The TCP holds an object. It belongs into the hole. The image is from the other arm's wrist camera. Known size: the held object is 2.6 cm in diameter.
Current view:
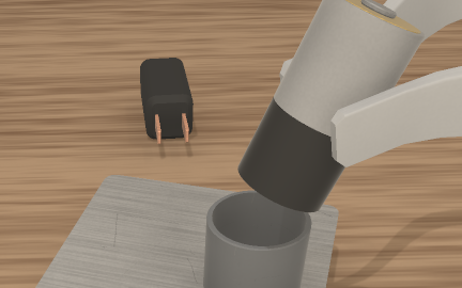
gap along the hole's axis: 14.0 mm

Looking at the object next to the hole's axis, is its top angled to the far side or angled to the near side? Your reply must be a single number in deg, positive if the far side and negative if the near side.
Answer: 12

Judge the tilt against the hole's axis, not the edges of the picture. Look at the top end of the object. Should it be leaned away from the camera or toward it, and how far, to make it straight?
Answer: Toward the camera, 12 degrees

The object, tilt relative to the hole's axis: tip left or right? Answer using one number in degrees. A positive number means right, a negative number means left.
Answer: -21

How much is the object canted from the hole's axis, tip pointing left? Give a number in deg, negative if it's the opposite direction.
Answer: 21
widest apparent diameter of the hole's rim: 94 px
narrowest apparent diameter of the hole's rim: 53 px
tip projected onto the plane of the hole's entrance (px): [273, 228]
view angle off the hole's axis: 55°

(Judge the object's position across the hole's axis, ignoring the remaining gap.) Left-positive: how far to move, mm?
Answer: 4.6 mm

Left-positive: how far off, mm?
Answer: -4.6 mm
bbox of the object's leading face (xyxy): [237, 163, 320, 213]
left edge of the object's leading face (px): [237, 168]

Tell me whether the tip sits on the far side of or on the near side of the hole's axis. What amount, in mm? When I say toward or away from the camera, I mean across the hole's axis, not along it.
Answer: near side, 4.4 mm

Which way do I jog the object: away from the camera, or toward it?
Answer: away
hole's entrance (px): [258, 218]
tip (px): [278, 187]
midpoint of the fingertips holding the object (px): [307, 115]
